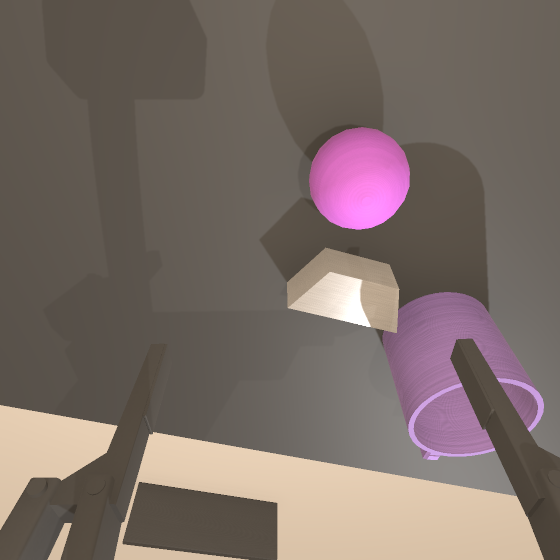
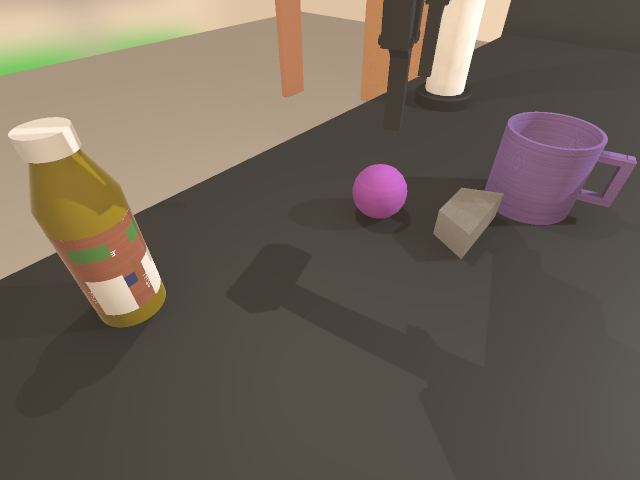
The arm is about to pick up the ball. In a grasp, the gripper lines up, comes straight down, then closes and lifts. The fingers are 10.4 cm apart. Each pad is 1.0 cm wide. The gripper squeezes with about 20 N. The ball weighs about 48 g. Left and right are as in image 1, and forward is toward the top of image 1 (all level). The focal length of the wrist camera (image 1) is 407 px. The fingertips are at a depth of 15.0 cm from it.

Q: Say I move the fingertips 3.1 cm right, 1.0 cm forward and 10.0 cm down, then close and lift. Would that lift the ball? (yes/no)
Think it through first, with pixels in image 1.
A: Open fingertips: (261, 207) and (450, 204)
Their height above the table: 3.3 cm
Way in: clear.
The fingers overlap it by 1.9 cm from their tips.
Width at the pads: 4.8 cm
Once gripped, the pads press on it about 20° from head-on.
Weight: about 48 g
Center of mass: (358, 179), 1.2 cm horizontally from the middle of where it's gripped
The pads can hold that.
Answer: yes

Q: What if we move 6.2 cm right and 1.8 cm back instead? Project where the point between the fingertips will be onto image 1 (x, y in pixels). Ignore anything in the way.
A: (467, 381)

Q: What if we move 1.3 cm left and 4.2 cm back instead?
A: (277, 420)
